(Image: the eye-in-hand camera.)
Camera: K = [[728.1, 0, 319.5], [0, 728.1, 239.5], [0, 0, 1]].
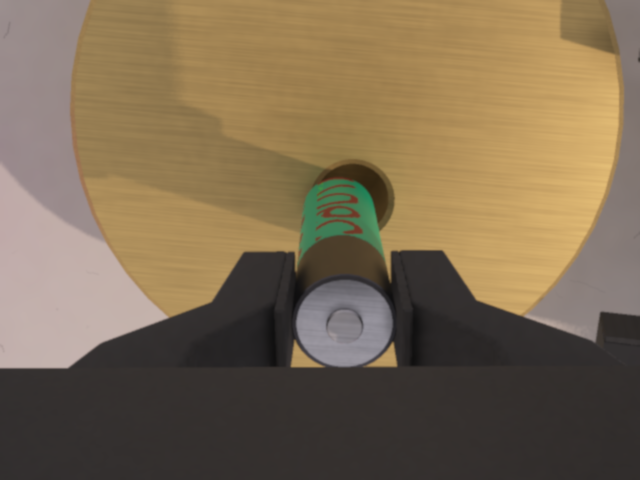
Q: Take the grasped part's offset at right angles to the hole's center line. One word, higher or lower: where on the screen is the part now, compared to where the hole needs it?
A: lower
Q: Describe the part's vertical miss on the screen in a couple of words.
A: Too far down
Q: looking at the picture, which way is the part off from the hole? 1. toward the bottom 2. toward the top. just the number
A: 1
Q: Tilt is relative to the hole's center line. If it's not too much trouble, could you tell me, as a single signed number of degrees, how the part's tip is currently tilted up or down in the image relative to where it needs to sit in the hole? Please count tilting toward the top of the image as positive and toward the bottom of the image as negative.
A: +2.1°
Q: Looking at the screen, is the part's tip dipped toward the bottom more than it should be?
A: No
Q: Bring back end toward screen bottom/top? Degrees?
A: Toward screen top, 2.1°
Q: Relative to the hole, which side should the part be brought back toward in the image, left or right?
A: Right
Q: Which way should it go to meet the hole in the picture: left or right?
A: Right
